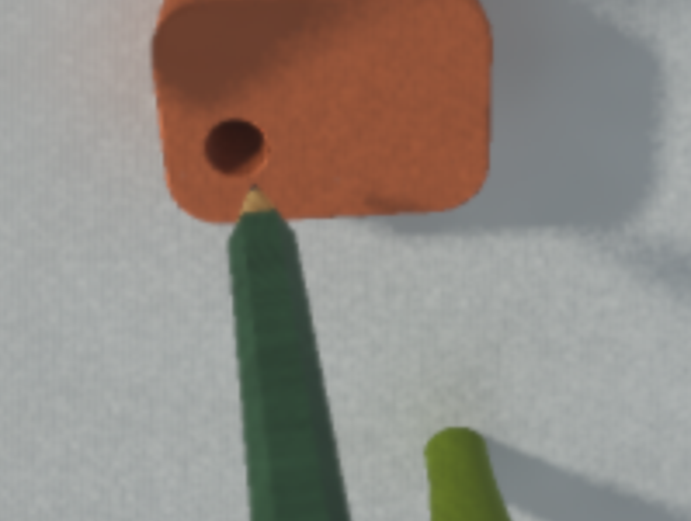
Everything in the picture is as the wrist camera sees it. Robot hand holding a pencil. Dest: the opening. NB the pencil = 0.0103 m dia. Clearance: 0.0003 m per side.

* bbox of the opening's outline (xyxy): [205, 120, 267, 177]
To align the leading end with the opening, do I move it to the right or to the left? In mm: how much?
3.4 mm left
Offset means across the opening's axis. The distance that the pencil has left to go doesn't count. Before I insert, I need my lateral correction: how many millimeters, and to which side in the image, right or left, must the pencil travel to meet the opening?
3.4 mm, left
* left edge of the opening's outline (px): (205, 147)
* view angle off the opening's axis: 25 degrees
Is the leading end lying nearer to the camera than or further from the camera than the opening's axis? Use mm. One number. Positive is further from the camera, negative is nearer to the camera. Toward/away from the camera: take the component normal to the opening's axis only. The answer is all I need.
0.3
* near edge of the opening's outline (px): (238, 120)
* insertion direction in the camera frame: [-0.05, -0.47, 0.88]
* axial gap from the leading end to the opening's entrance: 13.2 mm
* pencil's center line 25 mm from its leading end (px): (264, 259)
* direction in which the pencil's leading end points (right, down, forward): [-0.13, -0.44, 0.89]
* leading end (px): (254, 186)
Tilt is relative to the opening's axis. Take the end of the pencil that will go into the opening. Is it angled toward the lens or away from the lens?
Away from the lens
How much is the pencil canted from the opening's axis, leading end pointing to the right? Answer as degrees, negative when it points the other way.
-4
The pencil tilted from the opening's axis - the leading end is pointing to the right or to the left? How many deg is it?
4 degrees left
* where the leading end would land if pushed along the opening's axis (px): (256, 151)
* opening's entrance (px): (236, 149)
